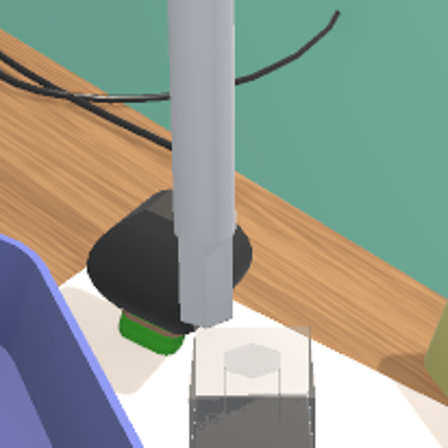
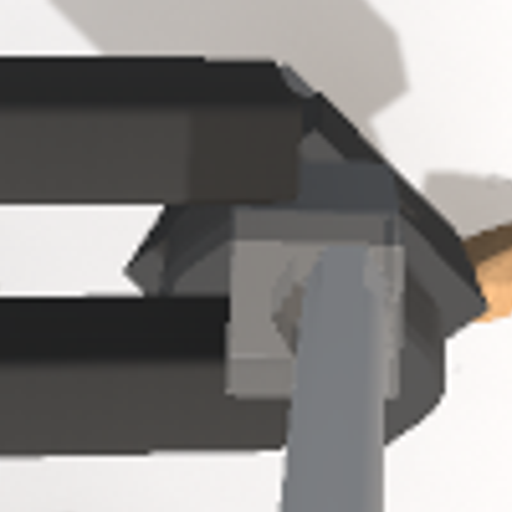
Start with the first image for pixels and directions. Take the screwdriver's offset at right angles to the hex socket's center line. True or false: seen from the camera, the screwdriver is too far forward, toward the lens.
False
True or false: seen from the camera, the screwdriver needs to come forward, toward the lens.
True
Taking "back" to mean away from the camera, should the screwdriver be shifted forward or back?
forward
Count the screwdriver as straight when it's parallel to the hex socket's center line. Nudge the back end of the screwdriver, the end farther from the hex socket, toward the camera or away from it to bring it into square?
Away from it
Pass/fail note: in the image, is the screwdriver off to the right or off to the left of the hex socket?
Off to the left
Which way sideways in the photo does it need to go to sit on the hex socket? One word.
right
